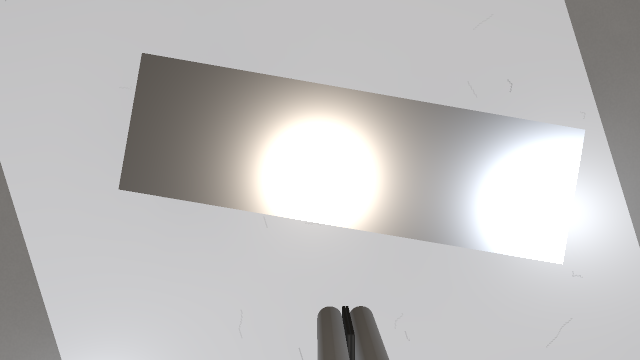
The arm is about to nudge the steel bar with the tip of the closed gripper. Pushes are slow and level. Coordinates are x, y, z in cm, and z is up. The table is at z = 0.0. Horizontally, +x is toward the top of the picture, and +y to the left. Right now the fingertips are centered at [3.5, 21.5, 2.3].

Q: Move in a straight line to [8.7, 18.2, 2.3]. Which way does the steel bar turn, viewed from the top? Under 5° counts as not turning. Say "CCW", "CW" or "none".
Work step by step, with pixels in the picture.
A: The push goes from [345, 338] to [451, 174].
In the picture, it goes mostly up.
The center of mass is at [349, 161].
The push's line passes right of the center of mass.
Pushing up, right of the center of mass, turns it counterclockwise.
Answer: CCW

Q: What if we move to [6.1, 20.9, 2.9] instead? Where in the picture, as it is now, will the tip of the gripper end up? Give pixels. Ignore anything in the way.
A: [368, 261]

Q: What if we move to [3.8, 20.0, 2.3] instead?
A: [394, 329]
